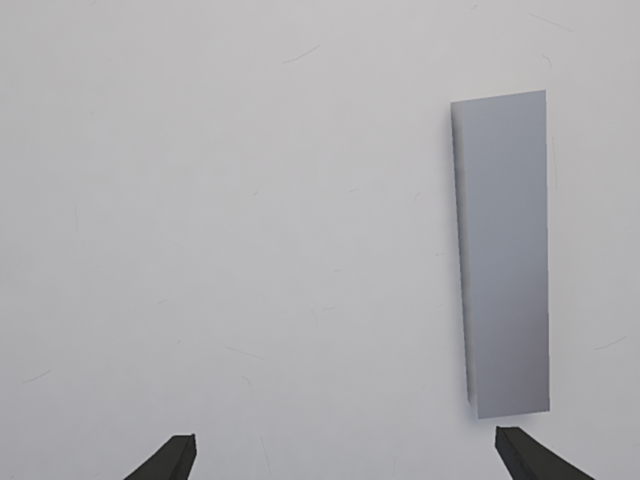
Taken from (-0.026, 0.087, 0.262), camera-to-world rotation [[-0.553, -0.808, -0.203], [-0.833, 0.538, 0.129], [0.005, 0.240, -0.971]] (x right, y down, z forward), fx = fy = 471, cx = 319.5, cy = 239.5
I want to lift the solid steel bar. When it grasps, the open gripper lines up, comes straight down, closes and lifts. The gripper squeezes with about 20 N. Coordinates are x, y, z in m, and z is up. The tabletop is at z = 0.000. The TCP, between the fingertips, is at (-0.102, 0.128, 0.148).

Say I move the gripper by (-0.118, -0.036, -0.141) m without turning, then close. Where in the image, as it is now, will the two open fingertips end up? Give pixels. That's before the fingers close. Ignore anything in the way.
(418, 402) and (555, 399)

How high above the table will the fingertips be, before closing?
0.007 m

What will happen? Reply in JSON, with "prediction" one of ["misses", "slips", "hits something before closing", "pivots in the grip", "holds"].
{"prediction": "pivots in the grip"}
